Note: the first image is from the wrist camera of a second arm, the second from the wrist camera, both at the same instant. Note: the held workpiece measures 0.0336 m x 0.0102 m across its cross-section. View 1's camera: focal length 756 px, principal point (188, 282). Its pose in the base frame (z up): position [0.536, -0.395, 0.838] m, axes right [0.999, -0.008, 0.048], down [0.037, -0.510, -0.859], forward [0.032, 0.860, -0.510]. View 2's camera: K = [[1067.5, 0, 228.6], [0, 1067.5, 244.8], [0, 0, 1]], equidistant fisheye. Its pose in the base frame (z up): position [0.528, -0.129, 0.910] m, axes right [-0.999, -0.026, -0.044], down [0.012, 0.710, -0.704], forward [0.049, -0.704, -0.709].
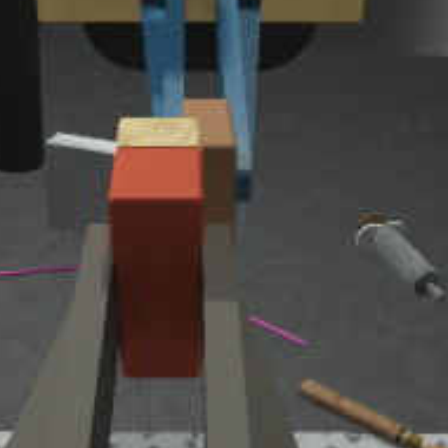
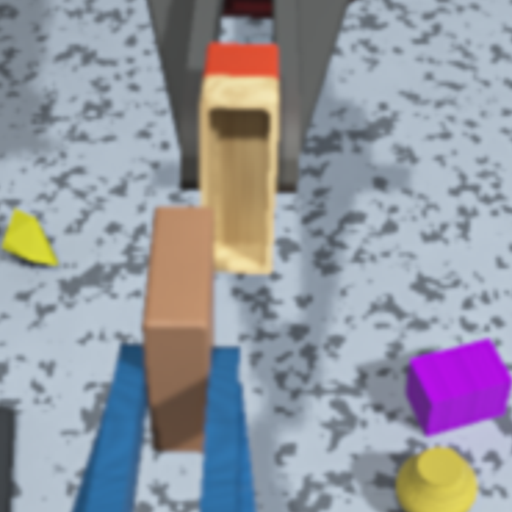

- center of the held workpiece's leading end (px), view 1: (209, 224)
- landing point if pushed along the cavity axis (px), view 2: (189, 239)
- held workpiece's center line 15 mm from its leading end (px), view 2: (181, 337)
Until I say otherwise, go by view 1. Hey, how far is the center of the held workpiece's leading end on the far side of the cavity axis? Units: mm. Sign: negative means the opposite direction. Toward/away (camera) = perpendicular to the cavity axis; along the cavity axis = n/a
11
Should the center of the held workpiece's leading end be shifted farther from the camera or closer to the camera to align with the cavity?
closer
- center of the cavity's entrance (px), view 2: (237, 191)
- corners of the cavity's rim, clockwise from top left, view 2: (207, 106), (271, 108), (265, 268), (207, 266)
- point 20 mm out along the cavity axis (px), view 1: (165, 153)
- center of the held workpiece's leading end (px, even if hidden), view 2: (185, 274)
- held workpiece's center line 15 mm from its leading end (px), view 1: (207, 192)
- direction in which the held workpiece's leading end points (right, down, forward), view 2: [0.02, -0.69, 0.73]
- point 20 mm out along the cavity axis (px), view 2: (234, 257)
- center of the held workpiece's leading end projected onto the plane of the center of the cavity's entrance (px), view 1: (210, 258)
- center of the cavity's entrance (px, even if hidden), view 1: (162, 210)
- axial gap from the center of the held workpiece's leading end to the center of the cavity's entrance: 11 mm
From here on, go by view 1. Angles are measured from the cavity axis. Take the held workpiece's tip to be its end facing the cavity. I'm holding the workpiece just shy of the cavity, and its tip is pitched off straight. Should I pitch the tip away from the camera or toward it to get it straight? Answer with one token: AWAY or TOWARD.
AWAY
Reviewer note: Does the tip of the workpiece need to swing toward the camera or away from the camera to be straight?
The tip needs to swing 7.8° away from the camera.
